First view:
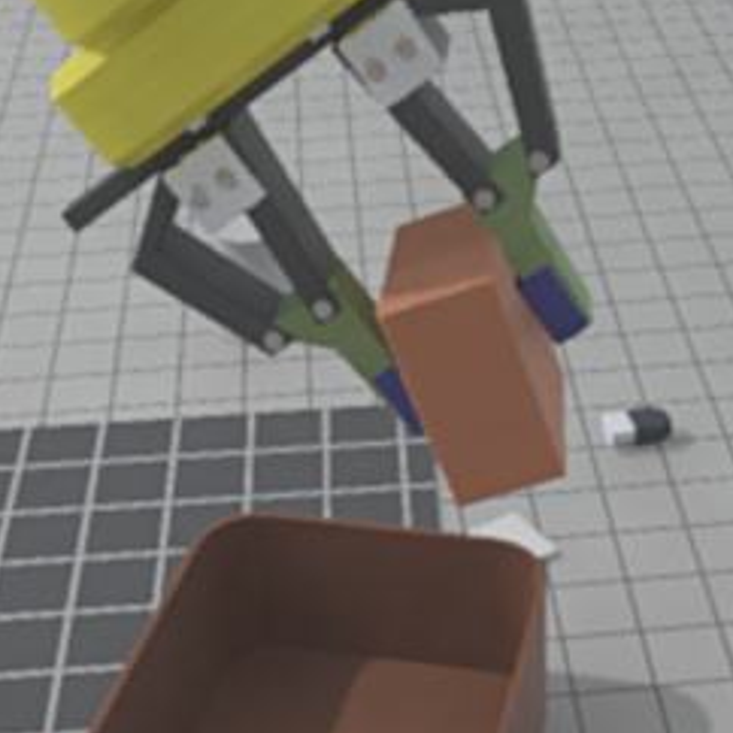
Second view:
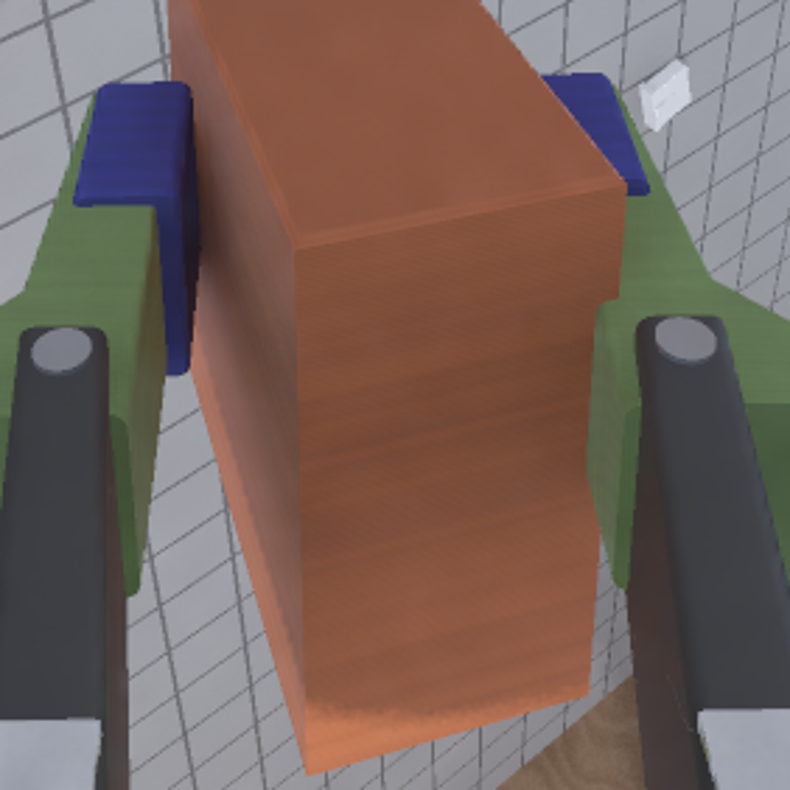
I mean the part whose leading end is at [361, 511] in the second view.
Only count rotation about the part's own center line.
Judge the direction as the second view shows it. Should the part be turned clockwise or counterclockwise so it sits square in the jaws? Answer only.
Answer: clockwise
